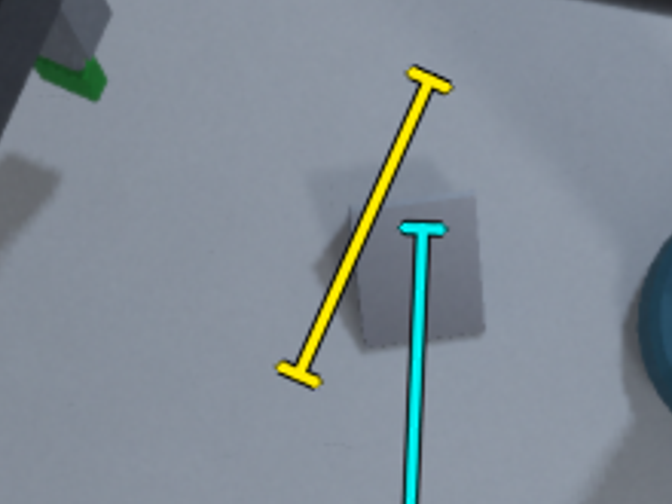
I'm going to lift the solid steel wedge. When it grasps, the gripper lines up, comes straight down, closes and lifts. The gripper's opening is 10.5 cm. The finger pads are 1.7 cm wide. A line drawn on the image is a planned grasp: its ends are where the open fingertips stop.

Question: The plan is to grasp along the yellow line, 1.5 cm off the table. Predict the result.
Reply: It slips out of the fingers as they lift.
